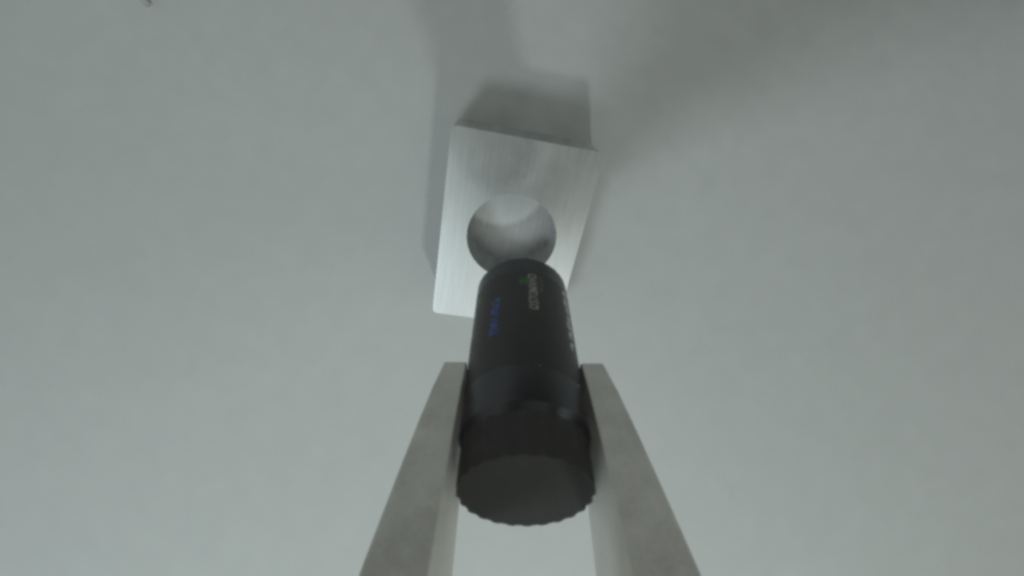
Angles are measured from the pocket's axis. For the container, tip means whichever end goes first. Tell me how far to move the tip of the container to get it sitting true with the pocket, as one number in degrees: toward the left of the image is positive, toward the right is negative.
3.1°
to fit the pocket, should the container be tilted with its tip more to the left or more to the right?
left
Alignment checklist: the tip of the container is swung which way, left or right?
right
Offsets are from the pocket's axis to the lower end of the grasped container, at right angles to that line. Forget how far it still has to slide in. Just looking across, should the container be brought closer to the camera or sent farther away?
closer
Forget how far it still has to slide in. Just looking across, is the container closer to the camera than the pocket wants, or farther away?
farther away
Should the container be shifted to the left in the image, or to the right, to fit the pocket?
It should be shifted to the left.
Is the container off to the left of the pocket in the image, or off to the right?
It's off to the right.
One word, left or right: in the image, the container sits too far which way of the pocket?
right
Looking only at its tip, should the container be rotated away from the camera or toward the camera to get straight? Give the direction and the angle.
Away from the camera, 6.3°
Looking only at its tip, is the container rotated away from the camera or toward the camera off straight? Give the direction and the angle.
Toward the camera, 6.3°
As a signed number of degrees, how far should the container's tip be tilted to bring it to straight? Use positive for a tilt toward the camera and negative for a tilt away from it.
-6.3°
